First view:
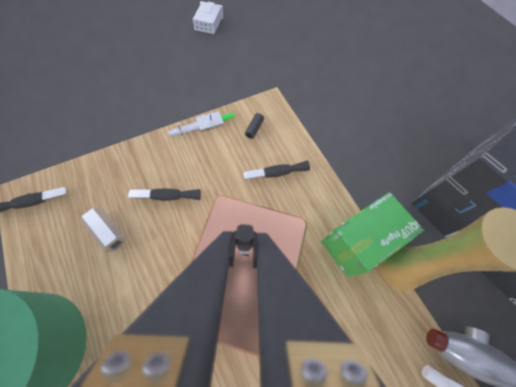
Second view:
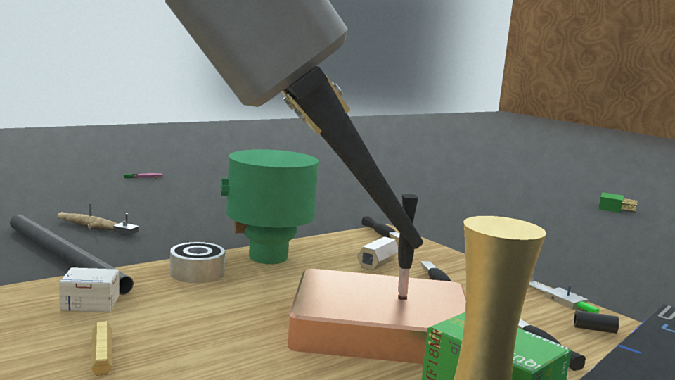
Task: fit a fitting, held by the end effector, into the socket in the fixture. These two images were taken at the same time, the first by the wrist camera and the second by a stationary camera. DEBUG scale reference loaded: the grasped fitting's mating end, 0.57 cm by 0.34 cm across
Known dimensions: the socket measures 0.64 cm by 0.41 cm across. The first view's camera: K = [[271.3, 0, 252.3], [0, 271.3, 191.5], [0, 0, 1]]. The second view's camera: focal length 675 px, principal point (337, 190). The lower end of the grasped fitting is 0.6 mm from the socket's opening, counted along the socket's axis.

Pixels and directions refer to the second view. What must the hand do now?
Turn the fitting 14.1° clockwise, as seen from its top. Then slide it straight in.
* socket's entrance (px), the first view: (244, 251)
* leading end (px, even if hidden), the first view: (244, 251)
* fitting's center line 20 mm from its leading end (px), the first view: (244, 244)
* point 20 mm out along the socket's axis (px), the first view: (244, 243)
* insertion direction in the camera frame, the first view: [-0.03, 0.40, 0.91]
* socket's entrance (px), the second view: (402, 297)
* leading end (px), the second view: (402, 295)
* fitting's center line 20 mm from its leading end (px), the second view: (405, 254)
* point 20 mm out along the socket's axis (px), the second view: (407, 255)
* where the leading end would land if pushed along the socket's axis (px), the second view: (402, 297)
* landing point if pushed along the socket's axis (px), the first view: (244, 251)
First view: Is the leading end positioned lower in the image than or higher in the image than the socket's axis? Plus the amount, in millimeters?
0 mm
